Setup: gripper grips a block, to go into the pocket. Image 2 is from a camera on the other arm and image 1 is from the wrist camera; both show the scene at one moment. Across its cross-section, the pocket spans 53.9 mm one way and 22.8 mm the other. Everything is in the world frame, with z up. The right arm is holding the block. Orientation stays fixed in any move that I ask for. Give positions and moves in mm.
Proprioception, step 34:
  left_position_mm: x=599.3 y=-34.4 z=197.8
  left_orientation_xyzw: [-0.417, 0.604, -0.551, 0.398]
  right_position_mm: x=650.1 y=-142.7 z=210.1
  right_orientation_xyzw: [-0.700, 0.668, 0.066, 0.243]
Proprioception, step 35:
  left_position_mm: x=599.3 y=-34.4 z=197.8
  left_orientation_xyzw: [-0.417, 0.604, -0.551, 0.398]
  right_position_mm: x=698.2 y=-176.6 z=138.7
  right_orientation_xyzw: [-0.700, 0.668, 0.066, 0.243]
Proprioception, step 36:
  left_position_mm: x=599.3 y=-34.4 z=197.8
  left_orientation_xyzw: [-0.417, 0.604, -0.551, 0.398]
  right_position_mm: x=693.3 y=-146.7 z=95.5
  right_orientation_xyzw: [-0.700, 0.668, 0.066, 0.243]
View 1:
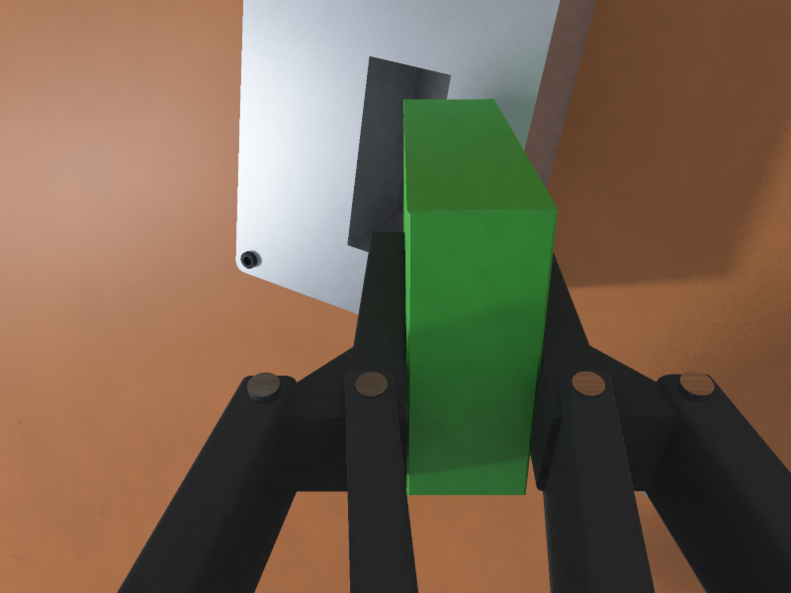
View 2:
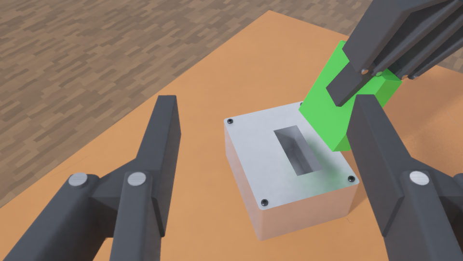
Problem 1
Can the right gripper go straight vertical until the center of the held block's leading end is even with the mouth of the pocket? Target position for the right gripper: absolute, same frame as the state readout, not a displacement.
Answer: x=693.3 y=-146.7 z=78.9
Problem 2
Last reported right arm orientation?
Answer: [-0.700, 0.668, 0.066, 0.243]
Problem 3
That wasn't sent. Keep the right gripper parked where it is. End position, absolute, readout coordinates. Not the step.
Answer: x=693.3 y=-146.7 z=95.5
